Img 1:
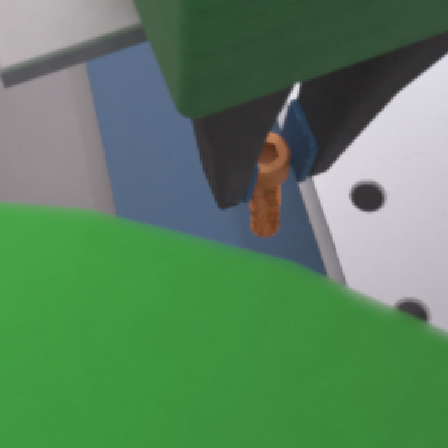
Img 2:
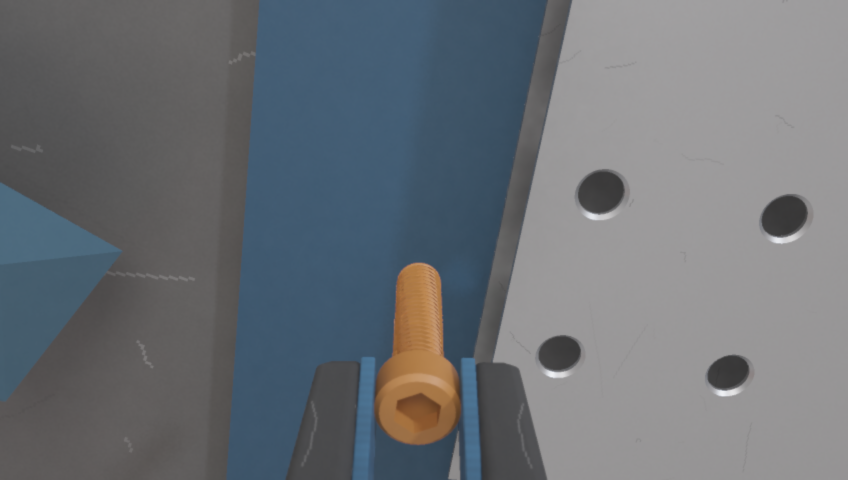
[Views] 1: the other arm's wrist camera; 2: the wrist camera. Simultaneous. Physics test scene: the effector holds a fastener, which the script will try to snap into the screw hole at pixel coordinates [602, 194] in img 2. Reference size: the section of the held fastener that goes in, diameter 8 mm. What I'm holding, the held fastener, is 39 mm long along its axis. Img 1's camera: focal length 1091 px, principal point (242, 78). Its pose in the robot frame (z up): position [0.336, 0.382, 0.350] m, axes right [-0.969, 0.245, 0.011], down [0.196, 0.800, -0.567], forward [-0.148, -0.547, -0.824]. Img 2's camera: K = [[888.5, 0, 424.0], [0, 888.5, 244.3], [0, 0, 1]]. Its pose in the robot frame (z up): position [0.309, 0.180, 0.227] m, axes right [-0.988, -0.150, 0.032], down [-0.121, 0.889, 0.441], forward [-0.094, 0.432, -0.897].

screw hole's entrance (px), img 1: (368, 195)
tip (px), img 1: (264, 225)
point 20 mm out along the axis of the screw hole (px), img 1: (375, 161)
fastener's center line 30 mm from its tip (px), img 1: (264, 170)
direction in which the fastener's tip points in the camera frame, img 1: [0.02, 0.56, 0.83]
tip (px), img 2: (418, 281)
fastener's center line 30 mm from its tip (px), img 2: (417, 377)
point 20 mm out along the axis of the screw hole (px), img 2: (625, 238)
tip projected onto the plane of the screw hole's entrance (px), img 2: (416, 229)
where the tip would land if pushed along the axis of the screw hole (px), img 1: (262, 260)

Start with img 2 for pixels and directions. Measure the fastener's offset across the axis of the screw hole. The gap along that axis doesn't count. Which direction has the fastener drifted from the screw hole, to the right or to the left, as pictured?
It has drifted to the left.

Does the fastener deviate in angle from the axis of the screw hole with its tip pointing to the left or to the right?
right

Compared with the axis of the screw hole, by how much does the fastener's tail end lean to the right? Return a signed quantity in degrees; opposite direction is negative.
-2

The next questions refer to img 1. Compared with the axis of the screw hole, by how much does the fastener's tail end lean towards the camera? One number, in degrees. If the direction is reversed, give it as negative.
+1
